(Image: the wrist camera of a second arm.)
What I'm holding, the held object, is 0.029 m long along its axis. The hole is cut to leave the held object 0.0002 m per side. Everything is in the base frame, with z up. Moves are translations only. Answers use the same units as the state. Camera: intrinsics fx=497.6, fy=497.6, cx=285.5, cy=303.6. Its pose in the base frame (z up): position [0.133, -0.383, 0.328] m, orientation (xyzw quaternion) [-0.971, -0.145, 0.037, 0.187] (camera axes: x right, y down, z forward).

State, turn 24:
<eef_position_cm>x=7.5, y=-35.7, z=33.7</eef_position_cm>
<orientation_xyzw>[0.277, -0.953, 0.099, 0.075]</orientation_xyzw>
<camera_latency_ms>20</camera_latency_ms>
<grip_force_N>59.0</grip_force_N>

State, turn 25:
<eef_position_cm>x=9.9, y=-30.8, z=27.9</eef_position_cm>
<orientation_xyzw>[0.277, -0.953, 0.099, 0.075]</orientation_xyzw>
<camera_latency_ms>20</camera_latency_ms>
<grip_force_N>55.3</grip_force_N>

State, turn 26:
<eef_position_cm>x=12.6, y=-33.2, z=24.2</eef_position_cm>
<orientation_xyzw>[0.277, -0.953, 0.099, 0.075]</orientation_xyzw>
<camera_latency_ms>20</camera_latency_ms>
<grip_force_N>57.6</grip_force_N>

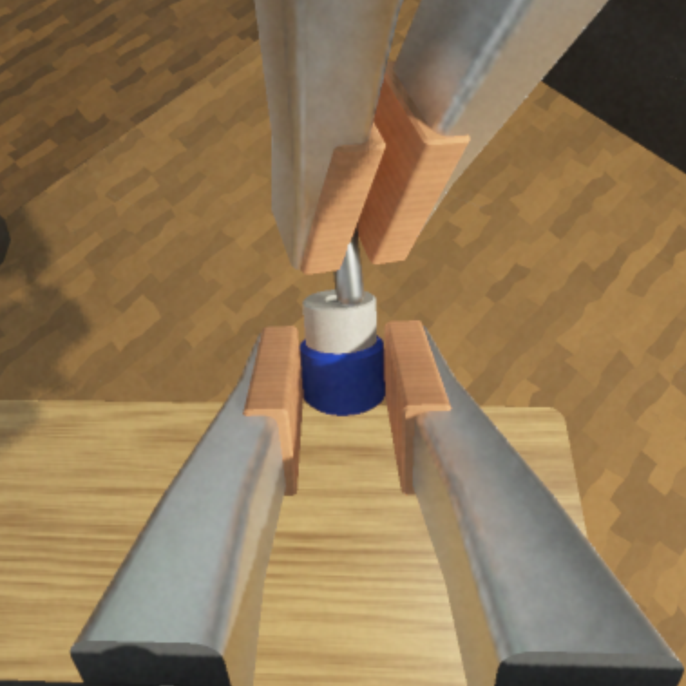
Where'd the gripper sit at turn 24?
x=7.5, y=-35.7, z=33.7
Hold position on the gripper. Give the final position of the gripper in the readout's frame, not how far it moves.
x=12.6, y=-33.2, z=24.2
